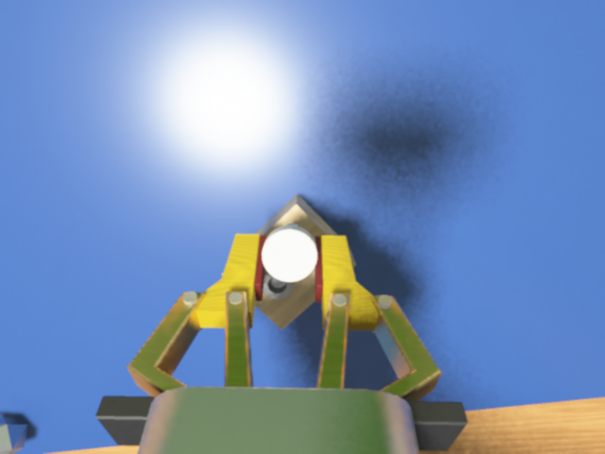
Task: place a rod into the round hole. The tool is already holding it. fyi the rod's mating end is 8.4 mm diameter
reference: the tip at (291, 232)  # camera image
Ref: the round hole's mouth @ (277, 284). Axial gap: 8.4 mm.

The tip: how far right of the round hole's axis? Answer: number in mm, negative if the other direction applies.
3.4
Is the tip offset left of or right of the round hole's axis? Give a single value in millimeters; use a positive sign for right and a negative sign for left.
3.4
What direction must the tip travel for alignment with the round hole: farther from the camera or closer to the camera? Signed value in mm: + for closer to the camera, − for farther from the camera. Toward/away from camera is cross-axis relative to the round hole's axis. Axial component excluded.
-29.3
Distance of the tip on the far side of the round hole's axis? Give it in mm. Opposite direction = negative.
-29.3
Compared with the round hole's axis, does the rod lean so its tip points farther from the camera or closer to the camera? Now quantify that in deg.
0 degrees
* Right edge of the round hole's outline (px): (286, 286)
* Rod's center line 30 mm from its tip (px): (289, 253)
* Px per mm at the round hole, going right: 2.1
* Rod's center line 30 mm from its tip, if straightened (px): (289, 253)
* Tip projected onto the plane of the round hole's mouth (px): (292, 227)
